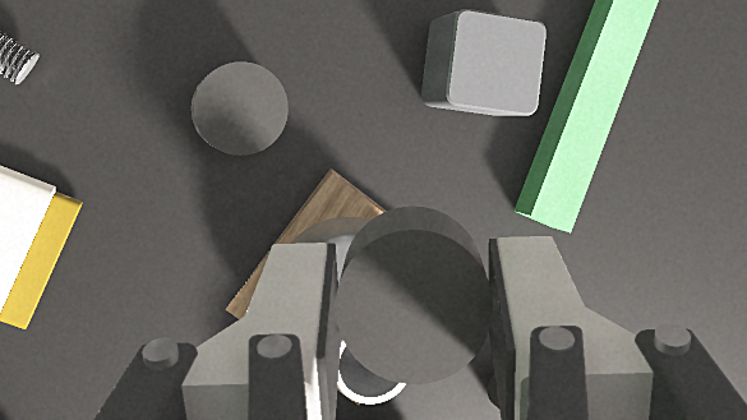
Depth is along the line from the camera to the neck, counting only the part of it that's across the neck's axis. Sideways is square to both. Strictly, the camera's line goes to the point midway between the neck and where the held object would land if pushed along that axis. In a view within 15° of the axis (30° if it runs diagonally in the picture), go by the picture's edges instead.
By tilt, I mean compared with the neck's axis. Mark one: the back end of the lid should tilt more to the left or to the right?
right
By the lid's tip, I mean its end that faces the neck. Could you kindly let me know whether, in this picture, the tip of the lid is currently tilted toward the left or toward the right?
The tip is tilted toward the right.
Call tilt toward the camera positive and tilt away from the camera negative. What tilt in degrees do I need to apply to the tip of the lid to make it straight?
+5°
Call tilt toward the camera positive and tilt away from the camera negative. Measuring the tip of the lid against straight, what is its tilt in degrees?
-5°
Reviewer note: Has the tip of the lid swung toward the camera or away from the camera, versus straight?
The tip has swung 5° away from the camera.
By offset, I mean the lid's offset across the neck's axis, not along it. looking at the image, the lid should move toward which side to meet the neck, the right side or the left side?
the left side
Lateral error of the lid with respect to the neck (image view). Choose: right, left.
Right
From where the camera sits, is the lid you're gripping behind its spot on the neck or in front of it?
In front
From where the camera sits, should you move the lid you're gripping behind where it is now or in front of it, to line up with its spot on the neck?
Behind
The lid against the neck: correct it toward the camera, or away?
away
